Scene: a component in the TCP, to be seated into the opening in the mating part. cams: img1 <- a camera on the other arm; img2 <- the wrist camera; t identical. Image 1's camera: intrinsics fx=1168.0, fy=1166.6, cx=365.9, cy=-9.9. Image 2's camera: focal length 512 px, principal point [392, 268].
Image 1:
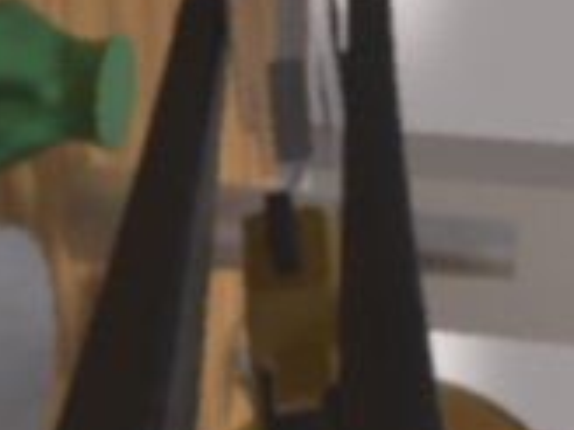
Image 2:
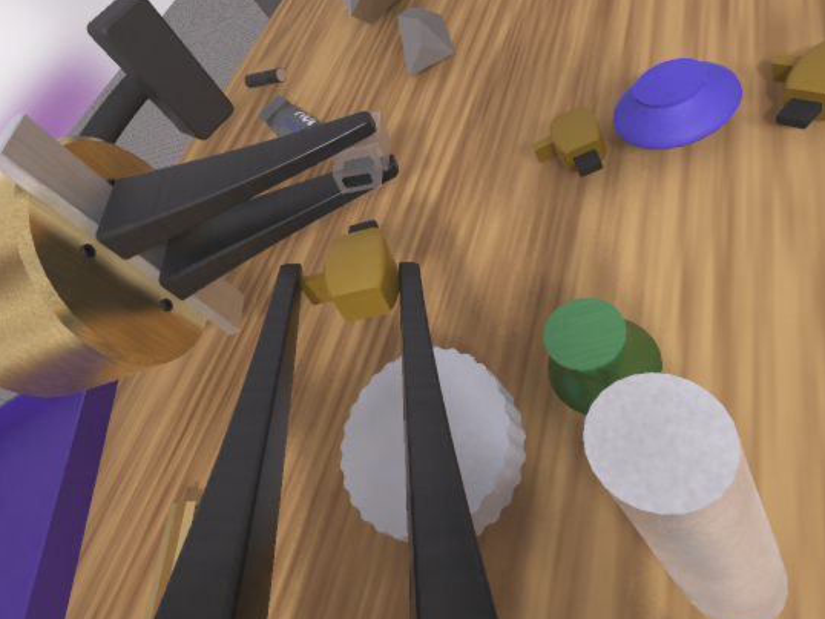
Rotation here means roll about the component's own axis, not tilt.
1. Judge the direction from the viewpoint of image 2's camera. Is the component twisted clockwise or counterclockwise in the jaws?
counterclockwise
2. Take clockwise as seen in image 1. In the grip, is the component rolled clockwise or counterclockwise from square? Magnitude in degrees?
18° clockwise
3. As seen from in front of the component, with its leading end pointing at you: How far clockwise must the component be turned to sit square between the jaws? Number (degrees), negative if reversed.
-18
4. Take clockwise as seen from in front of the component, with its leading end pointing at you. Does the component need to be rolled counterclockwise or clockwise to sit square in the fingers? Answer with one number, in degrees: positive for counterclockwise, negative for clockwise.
18
